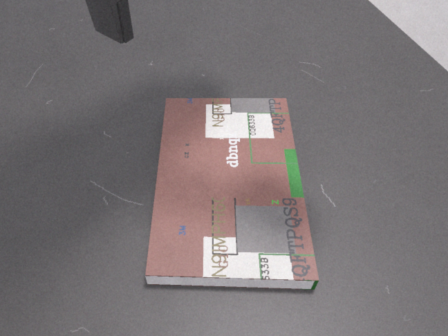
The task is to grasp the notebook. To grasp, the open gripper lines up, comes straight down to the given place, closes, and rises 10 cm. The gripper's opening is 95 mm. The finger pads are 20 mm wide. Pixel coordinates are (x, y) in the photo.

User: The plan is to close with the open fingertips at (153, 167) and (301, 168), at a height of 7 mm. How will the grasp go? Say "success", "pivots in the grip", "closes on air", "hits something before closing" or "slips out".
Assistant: success
